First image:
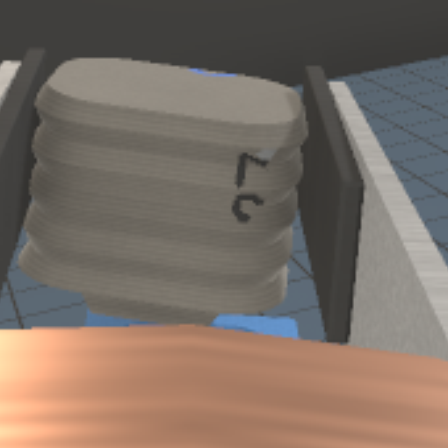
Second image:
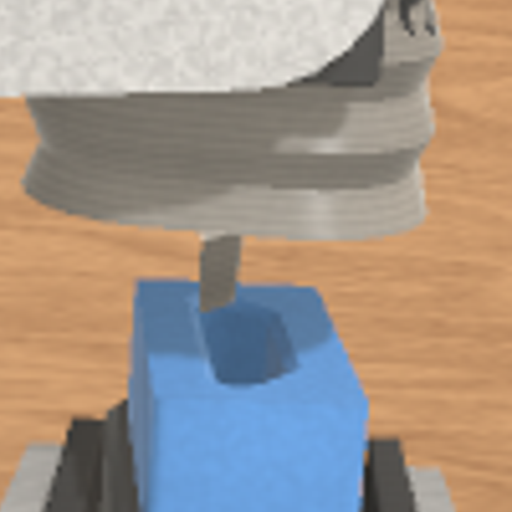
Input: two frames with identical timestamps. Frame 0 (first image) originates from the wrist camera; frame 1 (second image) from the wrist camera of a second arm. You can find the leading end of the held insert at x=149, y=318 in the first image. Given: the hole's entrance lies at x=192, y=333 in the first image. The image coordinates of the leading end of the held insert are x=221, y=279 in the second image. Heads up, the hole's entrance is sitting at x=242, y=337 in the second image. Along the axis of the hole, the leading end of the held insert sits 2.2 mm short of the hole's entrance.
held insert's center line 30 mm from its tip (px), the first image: x=176, y=94
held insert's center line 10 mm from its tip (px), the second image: x=233, y=127
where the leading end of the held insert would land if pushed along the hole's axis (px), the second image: x=219, y=312
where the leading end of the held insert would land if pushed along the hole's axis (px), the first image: x=148, y=335

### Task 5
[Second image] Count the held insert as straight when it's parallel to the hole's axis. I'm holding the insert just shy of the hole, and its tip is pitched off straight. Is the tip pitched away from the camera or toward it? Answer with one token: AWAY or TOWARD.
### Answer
AWAY

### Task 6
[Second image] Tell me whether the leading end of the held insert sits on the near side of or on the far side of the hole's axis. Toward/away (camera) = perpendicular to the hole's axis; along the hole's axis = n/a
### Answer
far side

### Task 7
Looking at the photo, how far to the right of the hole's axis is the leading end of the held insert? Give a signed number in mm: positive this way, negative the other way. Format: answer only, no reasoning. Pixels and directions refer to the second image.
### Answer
-1.6

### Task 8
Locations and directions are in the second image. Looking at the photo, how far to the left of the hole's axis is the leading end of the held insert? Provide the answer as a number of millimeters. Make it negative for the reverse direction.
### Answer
1.6

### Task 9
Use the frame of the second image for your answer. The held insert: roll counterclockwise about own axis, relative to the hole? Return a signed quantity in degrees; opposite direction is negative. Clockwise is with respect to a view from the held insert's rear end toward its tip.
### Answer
-7

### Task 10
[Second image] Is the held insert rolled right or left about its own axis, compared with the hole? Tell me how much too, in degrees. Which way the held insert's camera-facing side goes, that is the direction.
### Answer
left, 7°

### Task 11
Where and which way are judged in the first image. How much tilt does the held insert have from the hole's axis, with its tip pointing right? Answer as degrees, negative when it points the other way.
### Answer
-3

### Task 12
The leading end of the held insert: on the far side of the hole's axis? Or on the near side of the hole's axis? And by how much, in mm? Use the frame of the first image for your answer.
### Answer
near side, 1.2 mm
